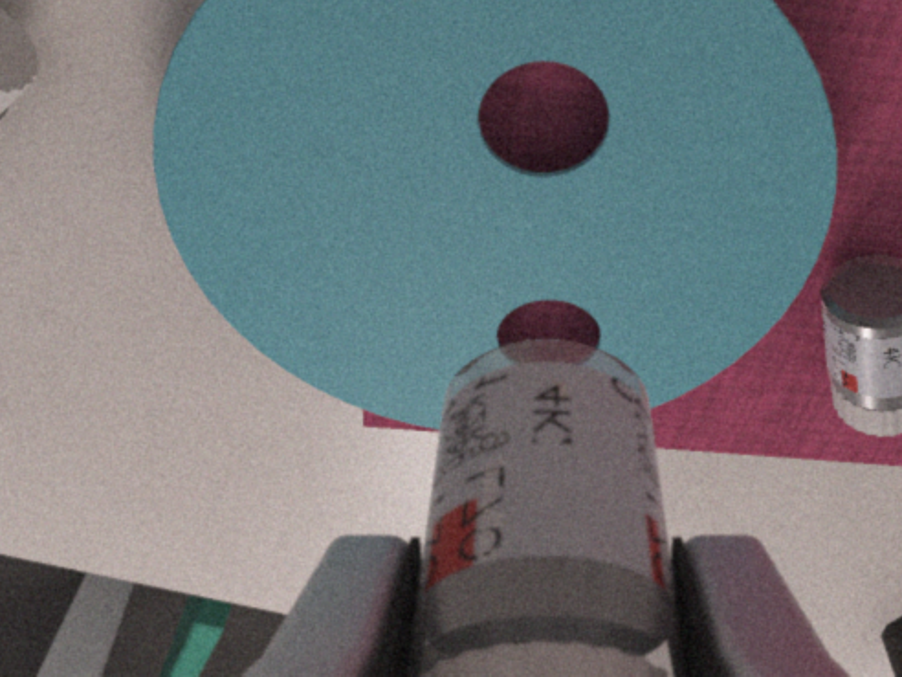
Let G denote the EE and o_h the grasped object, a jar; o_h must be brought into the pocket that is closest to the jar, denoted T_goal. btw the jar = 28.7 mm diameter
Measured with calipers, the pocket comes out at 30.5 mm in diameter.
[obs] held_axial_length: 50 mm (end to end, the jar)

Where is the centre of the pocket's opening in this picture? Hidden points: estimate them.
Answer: [543, 122]
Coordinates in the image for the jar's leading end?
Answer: [546, 399]
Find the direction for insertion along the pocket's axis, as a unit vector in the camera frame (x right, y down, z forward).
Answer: [-0.01, -0.62, 0.78]
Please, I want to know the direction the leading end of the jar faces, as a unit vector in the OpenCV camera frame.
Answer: [0.00, -0.63, 0.78]
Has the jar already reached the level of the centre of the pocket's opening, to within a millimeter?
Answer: no
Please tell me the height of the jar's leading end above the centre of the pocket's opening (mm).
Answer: 83 mm
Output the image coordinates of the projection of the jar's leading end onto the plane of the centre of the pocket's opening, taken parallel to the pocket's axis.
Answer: [543, 111]
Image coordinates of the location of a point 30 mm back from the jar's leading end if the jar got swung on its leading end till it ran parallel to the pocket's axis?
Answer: [548, 614]
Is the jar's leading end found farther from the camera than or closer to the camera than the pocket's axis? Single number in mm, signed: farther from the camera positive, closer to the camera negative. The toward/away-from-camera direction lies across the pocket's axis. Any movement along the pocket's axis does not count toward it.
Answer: -3
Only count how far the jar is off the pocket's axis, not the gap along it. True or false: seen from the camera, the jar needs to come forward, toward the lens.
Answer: False
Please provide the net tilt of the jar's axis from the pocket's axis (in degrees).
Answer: 0.5 degrees
